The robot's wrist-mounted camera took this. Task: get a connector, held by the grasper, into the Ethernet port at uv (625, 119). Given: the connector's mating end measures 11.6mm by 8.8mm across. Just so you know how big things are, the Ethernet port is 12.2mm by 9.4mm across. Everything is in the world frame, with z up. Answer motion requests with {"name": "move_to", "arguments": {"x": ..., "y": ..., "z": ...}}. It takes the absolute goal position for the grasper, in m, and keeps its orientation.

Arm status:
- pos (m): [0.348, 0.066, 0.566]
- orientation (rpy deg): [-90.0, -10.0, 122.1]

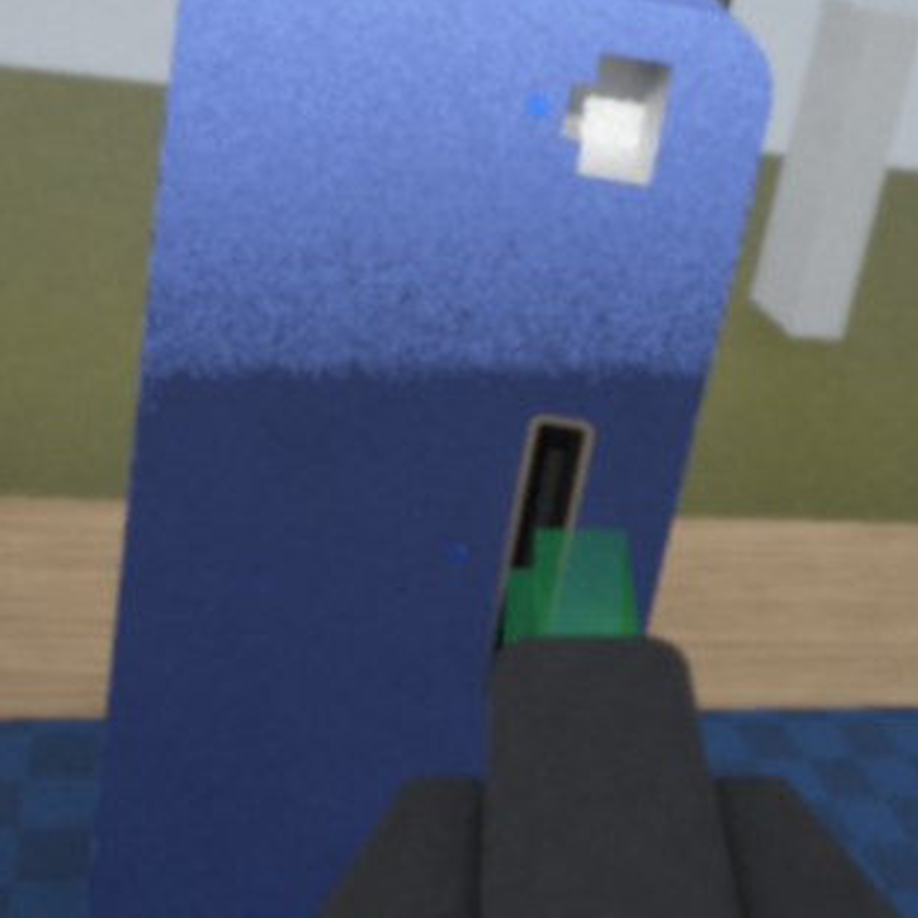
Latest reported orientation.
[-90.0, -10.0, 122.1]
